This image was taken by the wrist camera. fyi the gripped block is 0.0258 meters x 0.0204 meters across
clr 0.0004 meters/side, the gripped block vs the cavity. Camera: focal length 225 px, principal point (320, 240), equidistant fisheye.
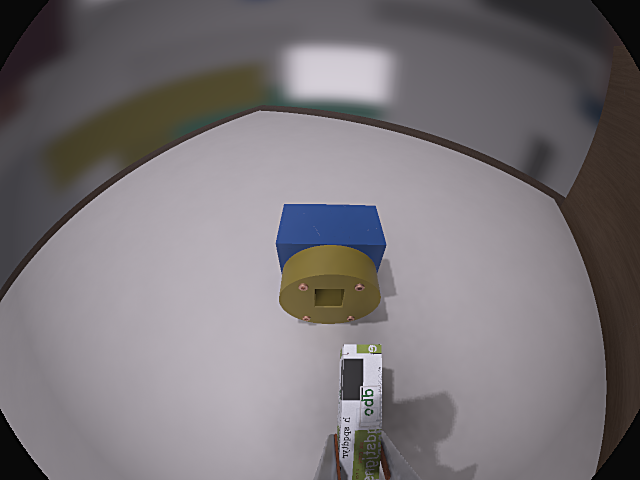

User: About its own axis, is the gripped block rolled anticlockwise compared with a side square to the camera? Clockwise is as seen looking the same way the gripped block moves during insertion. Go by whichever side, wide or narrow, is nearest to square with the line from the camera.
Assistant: no

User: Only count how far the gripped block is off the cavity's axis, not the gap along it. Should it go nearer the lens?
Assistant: No

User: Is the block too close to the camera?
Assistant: Yes.

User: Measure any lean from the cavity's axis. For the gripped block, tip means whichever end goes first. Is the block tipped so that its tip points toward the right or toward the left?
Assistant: Its tip points toward the right.

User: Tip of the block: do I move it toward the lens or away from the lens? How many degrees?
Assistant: Away from the lens, 7°

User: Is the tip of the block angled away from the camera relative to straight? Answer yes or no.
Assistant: no

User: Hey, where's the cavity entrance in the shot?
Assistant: (329, 298)

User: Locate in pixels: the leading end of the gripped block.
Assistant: (359, 348)

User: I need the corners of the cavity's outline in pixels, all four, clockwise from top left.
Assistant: (315, 289), (344, 289), (341, 306), (315, 306)

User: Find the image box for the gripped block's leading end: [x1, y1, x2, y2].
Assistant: [340, 344, 381, 351]

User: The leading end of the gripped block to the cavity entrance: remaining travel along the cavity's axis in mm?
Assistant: 46.3 mm

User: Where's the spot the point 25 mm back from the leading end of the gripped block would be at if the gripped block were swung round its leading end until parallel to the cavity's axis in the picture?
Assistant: (361, 389)

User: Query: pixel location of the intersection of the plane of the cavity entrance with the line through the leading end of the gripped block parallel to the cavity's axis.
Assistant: (353, 283)
